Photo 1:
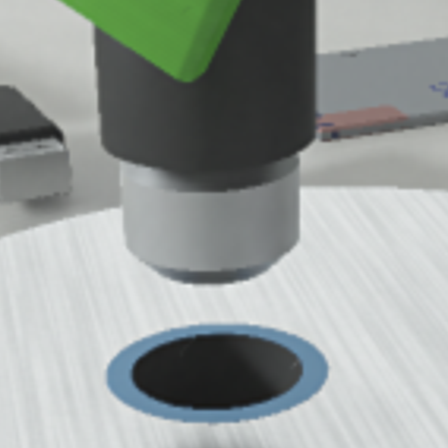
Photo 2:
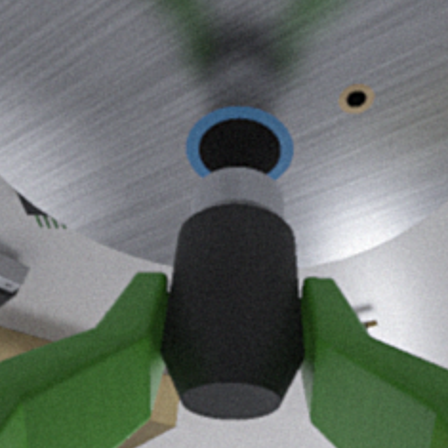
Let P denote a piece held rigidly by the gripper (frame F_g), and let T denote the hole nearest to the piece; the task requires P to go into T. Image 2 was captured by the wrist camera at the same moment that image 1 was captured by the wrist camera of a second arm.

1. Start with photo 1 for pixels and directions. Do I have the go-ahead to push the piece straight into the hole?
Yes. It's lined up and straight, so guide it straight in.
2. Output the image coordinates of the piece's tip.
(213, 261)
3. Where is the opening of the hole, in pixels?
(217, 370)
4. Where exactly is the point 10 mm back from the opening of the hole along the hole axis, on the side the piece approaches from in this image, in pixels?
(214, 287)
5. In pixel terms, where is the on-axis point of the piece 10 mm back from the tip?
(209, 172)
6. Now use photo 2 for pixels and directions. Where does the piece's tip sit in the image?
(238, 191)
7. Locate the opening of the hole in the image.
(239, 151)
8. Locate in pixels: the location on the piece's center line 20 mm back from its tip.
(235, 270)
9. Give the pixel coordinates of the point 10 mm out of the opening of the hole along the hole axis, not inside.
(238, 181)
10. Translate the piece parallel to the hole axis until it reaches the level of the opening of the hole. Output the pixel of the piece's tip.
(239, 151)
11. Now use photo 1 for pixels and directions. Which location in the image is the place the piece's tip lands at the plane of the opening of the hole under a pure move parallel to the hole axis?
(217, 370)
